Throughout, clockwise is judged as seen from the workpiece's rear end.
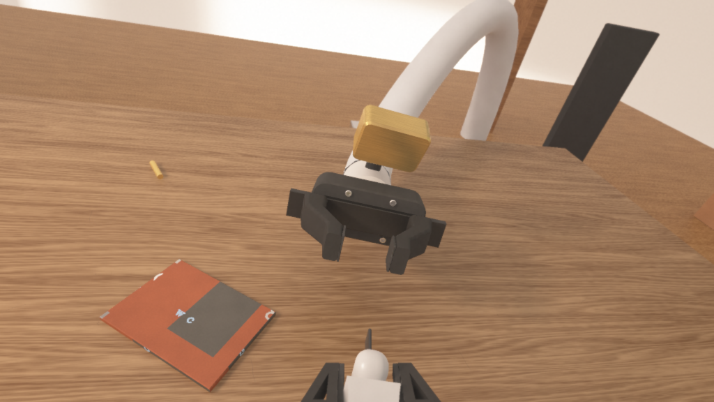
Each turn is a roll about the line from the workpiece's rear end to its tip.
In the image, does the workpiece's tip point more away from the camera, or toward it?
Away
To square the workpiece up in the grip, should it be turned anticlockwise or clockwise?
Anticlockwise
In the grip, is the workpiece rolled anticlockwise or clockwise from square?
Clockwise
